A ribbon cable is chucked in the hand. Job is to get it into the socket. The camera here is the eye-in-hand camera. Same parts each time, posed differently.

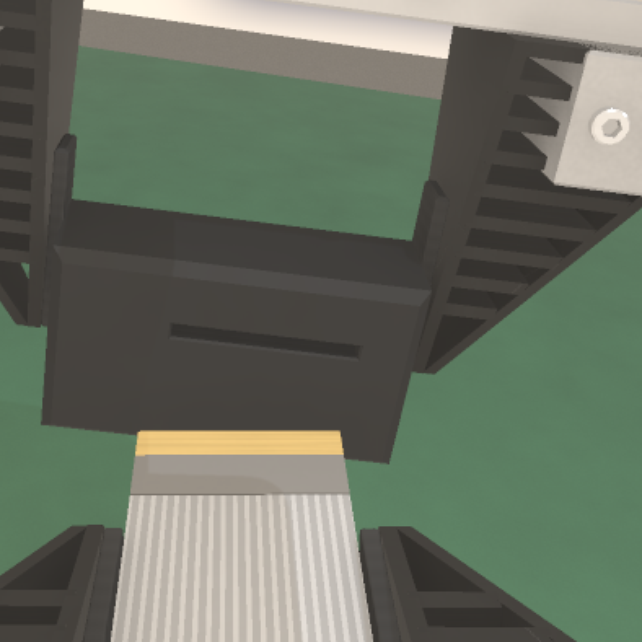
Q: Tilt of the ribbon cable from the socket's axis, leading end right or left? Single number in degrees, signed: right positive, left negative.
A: -0.2
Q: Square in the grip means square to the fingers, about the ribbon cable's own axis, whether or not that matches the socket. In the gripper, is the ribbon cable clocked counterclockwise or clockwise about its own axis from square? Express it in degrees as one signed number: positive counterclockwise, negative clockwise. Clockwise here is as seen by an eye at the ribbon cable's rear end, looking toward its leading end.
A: 0.0
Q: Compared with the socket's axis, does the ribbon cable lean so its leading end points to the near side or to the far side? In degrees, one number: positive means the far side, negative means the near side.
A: -2.9
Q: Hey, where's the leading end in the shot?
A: (238, 434)
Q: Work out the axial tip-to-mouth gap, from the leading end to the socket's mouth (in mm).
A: 12.9 mm

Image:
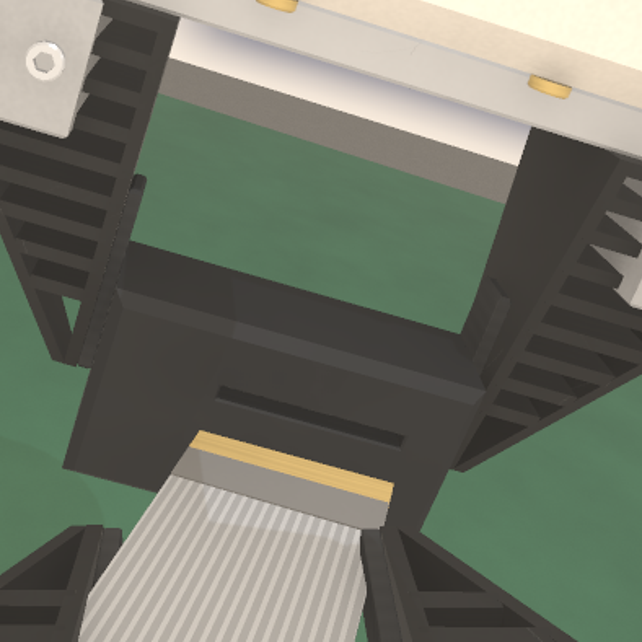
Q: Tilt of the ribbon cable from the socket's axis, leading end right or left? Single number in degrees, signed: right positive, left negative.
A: 16.6
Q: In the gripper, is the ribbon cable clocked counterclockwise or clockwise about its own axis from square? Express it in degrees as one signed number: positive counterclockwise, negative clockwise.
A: -6.5
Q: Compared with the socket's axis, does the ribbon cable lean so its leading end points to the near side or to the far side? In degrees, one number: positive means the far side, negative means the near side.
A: 8.4
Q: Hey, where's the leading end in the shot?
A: (293, 460)
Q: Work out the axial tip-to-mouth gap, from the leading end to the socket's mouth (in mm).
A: 7.7 mm

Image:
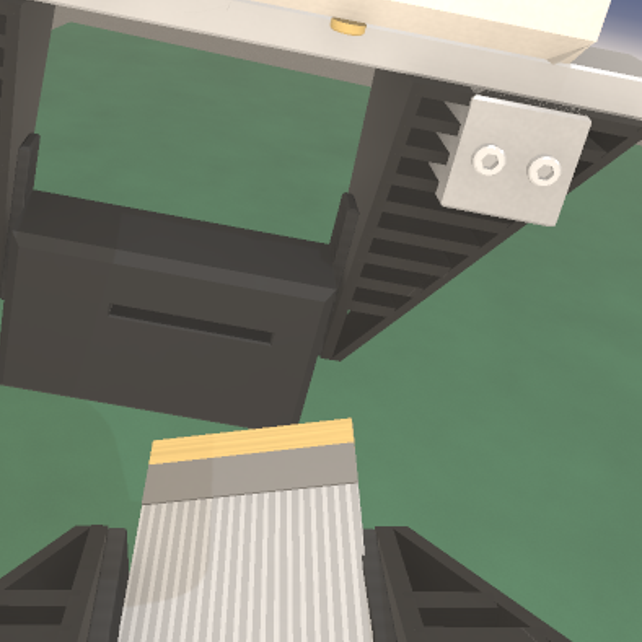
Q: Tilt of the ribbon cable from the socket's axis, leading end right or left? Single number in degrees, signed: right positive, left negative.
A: 1.8
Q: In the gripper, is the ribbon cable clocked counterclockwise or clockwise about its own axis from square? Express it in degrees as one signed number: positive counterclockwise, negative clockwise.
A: 11.0
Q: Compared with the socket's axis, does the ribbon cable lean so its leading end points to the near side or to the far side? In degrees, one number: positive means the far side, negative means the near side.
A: -2.8
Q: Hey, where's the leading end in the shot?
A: (251, 433)
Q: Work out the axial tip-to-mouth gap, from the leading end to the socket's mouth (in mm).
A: 29.7 mm

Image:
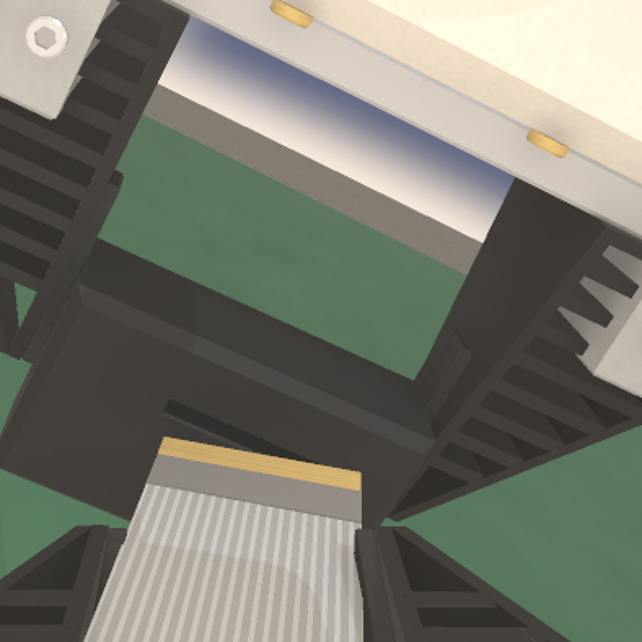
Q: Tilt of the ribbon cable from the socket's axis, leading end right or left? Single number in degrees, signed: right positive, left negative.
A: 7.5
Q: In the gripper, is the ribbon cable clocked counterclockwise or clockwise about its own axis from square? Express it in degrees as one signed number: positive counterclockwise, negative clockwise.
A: -7.1
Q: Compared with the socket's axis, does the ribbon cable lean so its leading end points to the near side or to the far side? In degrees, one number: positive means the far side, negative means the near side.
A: 6.0
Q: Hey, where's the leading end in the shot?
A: (260, 458)
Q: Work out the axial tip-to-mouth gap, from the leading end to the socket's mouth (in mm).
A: 2.6 mm
